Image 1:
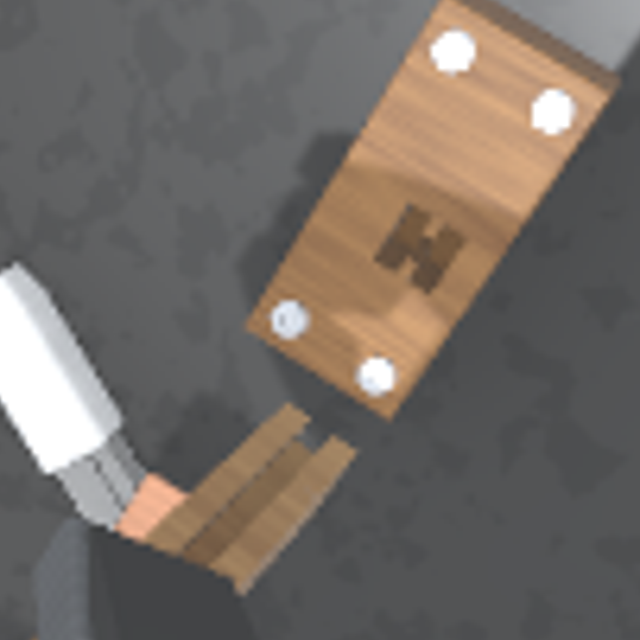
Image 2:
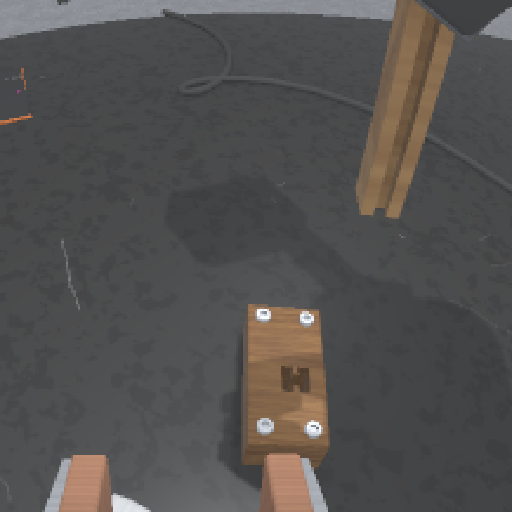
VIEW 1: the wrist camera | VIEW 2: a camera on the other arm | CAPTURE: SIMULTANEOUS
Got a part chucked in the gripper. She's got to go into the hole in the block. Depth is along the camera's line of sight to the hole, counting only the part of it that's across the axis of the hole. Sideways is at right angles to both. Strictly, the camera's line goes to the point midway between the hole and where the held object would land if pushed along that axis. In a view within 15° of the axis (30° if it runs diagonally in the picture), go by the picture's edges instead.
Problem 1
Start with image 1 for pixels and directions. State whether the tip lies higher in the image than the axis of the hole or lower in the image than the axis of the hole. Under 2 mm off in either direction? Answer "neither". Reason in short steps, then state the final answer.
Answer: Tip at [299, 459], hole at [419, 249]
Gap along the axis ≈ 80.7 mm
Pushed straight in, it lands at [432, 276]
Its miss has a component of 25.8 px toward the bottom of the picture
Scale that way ≈ 6.76 px/mm
Offset = 25.8 / 6.76 = 3.8 mm
So: Lower
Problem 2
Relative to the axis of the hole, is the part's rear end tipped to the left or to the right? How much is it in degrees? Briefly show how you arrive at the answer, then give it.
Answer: Tip at [299, 459]
20 mm back along its center line: [237, 524]
If it were straight, that would be at [249, 528]
The difference has a component of 12.8 px to the left
At about 10.12 px/mm, that's 12.8 / 10.12 = 1.3 mm
Its rear end leans asin(1.3 / 20) = 4° that way, so its tip points to the right
So: Left, 4°
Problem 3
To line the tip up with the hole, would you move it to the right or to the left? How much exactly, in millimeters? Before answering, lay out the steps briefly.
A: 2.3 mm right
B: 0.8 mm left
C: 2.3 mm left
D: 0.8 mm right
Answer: Tip at [299, 459], hole at [419, 249]
Gap along the axis ≈ 80.7 mm
Pushed straight in, it lands at [432, 276]
Its miss has a component of 15.6 px to the right
Scale that way ≈ 6.86 px/mm
Offset = 15.6 / 6.86 = 2.3 mm
So: C
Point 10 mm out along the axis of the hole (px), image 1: [406, 265]
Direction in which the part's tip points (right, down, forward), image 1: [0.45, -0.37, 0.81]
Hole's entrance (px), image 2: [295, 379]
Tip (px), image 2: [376, 203]
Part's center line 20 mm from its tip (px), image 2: [396, 132]
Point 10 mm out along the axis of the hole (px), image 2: [301, 362]
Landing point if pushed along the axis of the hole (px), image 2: [306, 385]
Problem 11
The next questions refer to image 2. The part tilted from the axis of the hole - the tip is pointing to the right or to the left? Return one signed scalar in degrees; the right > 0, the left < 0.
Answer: 3
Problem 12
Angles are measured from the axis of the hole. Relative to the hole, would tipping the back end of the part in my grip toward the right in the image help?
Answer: Yes
